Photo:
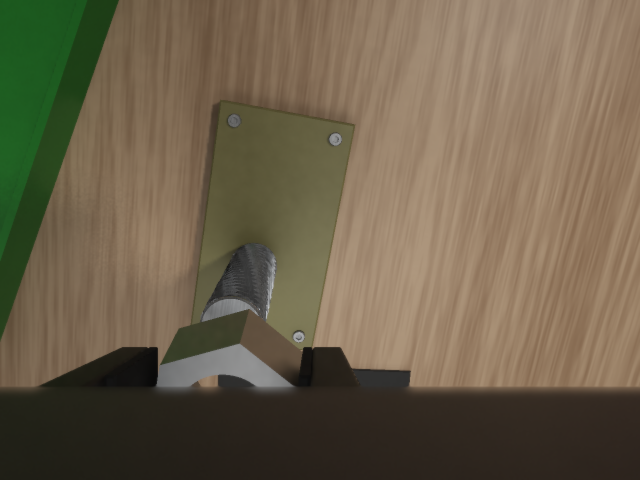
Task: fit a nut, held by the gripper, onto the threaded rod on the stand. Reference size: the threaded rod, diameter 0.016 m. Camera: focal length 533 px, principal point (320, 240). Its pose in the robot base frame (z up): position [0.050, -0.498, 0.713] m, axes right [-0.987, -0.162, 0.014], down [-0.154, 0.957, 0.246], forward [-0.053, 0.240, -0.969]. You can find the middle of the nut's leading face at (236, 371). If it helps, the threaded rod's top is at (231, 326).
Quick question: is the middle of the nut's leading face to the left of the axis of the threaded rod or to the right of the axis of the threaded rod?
right
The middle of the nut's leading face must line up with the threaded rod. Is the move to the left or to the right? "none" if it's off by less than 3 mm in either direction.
left
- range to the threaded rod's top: 13.3 cm
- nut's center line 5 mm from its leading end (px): (232, 386)
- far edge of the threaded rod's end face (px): (223, 352)
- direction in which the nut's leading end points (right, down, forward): [0.00, -0.33, 0.94]
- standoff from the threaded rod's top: 21.2 mm
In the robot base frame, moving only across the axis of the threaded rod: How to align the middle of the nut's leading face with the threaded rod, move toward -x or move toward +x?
+x
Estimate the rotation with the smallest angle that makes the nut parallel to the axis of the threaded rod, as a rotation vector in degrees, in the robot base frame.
[5, 0, 0]
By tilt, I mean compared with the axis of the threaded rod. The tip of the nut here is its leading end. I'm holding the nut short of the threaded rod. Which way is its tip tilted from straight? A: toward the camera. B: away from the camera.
A
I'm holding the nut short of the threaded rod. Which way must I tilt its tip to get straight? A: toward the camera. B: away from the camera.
B
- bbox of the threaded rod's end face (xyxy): [201, 298, 261, 354]
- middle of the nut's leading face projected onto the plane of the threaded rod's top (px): (248, 329)
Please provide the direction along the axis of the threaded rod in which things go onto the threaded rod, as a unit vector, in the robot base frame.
[0.00, 0.00, -1.00]
